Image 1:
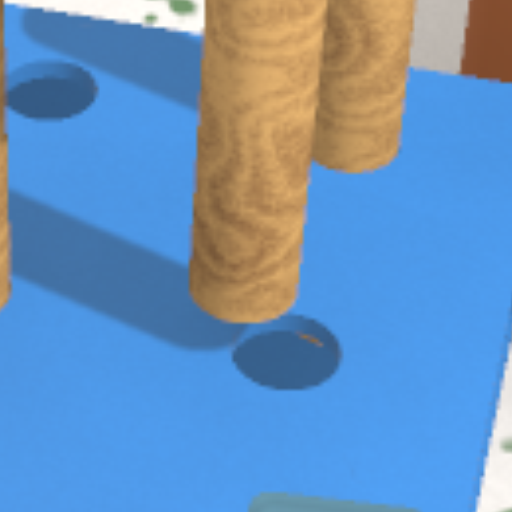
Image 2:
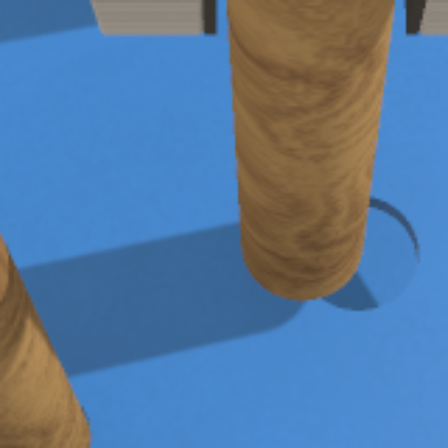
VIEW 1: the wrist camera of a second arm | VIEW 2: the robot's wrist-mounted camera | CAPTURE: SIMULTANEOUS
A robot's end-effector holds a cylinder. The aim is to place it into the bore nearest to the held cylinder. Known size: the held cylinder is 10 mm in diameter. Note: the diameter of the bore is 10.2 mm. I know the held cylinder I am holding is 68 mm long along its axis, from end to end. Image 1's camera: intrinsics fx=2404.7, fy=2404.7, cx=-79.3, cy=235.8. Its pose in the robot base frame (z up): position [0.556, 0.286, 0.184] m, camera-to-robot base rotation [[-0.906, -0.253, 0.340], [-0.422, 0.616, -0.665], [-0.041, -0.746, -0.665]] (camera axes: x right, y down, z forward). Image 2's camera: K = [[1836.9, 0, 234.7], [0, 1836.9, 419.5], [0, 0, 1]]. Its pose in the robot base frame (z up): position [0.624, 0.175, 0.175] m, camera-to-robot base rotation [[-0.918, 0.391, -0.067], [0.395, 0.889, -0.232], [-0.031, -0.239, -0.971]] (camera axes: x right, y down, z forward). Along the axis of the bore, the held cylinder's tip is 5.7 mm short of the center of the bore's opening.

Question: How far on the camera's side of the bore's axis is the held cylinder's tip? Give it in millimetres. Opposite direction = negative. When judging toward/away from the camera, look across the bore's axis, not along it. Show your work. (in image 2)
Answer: Image 2: lower end at [302, 242], bore at [358, 252]
Image 1: lower end at [242, 286], bore at [285, 351]
Let g be the gap along the axis, d the offset away from image 2's camera, and s the offset to the right in image 2
s ≈ -4.7 mm
In image 2 it looks 0.4 mm out along the axis: 0.33 g + 0.94 d + 0.04 s = 0.4
In image 1 it looks 5.6 mm out along the axis: 0.72 g + 0.52 d - 0.47 s = 5.6
Solving: g = 5.7 mm, d = -1.4 mm
Final answer: +1.4
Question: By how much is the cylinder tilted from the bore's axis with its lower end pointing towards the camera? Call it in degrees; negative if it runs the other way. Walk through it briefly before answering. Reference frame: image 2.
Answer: If it were straight, the cylinder would be seen about 19° from end-on
It's seen about 20° from end-on
Its tail end leans 20 - 19 = 1° farther from the camera, so its lower end points closer to the camera
Final answer: +1
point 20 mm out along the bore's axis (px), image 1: [299, 187]
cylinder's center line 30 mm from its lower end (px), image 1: [264, 23]
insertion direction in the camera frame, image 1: [0.04, 0.75, 0.66]
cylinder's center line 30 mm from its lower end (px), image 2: [307, 87]
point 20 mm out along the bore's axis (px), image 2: [367, 164]
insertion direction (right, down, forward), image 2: [0.03, 0.24, 0.97]
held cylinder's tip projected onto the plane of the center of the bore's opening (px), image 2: [301, 265]
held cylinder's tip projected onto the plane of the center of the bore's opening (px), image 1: [240, 331]
